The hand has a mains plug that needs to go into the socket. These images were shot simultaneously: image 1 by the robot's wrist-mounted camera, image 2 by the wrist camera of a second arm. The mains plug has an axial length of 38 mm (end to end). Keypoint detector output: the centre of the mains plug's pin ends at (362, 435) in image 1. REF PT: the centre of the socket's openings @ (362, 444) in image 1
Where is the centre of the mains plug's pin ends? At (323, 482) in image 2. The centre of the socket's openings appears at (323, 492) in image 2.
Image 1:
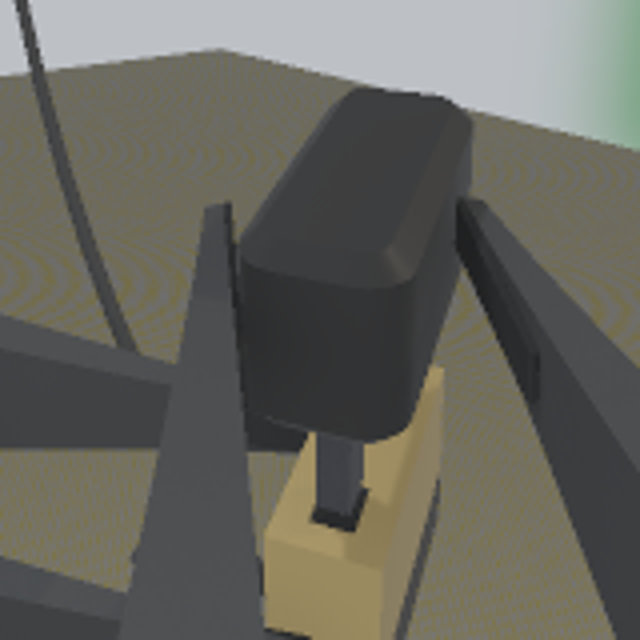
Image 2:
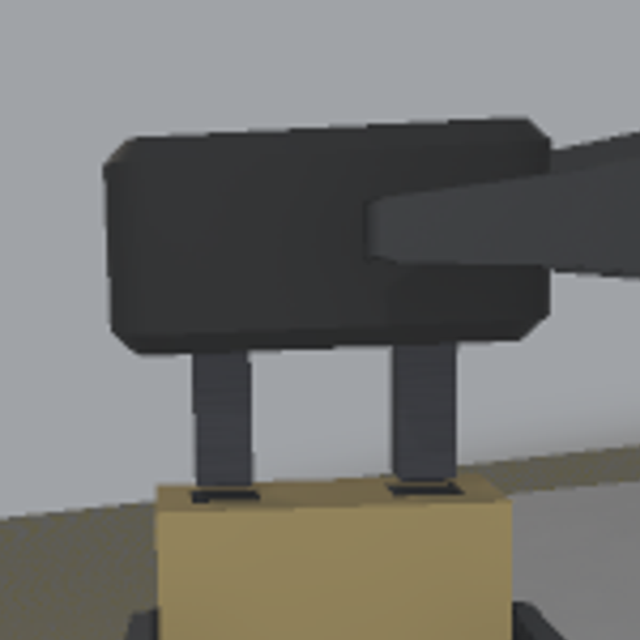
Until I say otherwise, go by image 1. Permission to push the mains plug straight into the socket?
Yes. It's lined up and straight, so push it straight in.
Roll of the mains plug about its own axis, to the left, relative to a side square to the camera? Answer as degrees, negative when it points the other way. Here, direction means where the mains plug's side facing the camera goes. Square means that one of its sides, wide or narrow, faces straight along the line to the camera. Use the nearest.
13
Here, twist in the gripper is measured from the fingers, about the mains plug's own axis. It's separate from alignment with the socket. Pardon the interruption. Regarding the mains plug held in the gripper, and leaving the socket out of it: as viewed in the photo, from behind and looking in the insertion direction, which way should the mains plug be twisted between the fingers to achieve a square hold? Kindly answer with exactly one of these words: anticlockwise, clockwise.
anticlockwise
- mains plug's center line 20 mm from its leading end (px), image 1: (364, 295)
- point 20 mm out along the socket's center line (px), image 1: (364, 305)
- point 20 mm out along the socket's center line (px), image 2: (321, 313)
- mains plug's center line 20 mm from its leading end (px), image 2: (320, 302)
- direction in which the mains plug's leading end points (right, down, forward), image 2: [0.05, 0.98, 0.18]
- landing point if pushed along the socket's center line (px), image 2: (323, 492)
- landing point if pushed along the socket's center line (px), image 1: (362, 443)
